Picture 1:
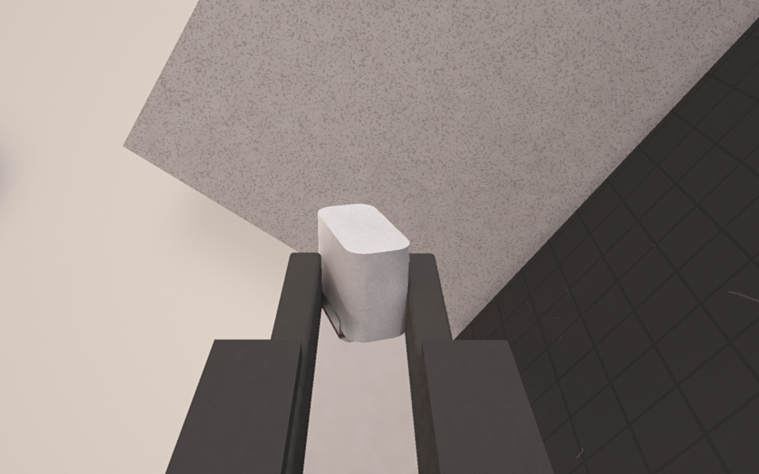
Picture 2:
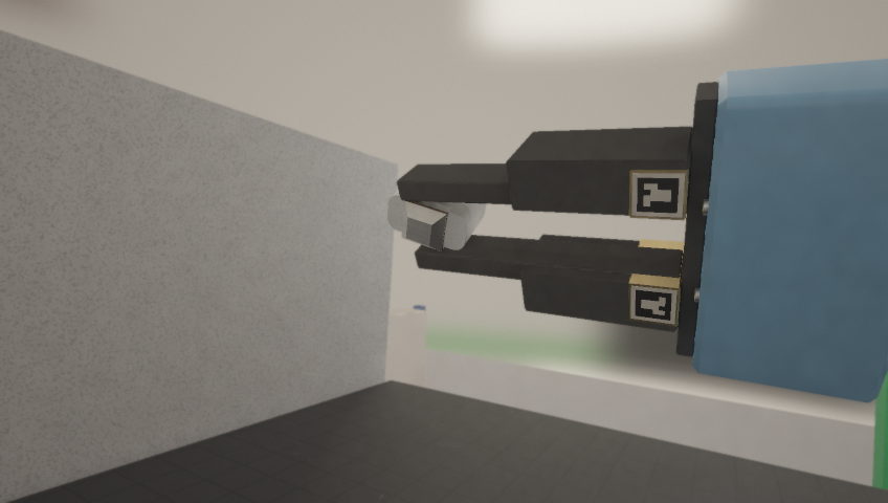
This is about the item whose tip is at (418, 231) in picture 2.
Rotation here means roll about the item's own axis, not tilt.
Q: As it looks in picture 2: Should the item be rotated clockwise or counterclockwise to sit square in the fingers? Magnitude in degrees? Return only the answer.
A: Counterclockwise, 18.7°

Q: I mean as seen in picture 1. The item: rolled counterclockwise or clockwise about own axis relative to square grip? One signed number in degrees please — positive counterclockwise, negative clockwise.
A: 18.7

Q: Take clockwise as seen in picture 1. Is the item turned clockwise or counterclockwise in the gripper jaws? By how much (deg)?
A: Counterclockwise, 18.7°

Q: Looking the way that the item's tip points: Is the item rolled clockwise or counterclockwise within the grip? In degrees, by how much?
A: Counterclockwise, 18.7°
